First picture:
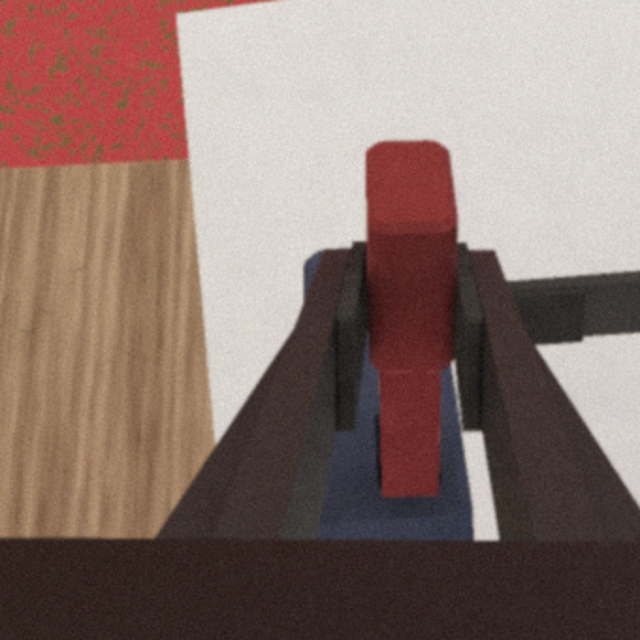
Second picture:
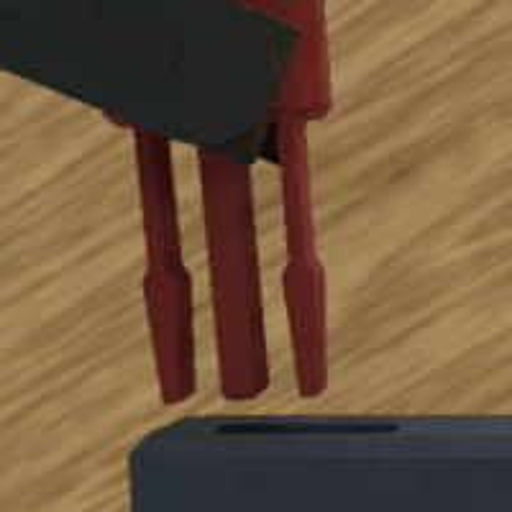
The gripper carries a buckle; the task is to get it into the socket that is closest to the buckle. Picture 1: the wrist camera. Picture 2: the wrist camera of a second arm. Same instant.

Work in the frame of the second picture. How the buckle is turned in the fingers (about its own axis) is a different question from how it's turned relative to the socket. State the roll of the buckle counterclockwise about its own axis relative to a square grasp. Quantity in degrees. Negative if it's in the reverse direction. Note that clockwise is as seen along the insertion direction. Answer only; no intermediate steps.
2.6

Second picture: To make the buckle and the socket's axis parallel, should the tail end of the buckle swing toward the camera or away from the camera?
Away

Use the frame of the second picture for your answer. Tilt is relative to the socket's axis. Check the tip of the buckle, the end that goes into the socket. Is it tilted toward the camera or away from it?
Away from it

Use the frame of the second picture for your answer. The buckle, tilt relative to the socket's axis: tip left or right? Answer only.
Right

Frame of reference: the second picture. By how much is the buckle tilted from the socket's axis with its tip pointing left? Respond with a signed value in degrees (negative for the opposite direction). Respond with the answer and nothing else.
-3.1

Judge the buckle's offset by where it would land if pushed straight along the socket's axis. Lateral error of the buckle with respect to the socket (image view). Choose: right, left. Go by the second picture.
Left

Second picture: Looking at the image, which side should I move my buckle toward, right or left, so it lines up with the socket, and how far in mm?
Right, 5.5 mm

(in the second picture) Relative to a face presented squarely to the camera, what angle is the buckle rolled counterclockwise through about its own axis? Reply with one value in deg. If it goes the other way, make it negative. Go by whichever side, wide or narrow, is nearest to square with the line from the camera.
-11.0
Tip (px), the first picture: [408, 458]
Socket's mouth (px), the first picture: [407, 448]
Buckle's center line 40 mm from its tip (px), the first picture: [409, 236]
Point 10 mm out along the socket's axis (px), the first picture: [403, 398]
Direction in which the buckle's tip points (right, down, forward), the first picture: [0.00, 0.81, 0.59]
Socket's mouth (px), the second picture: [305, 428]
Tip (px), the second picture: [246, 395]
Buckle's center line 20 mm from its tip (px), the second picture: [226, 180]
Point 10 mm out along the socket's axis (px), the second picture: [302, 323]
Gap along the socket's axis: 3.2 mm
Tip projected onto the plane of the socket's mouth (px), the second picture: [248, 428]
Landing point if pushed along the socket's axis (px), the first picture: [409, 474]
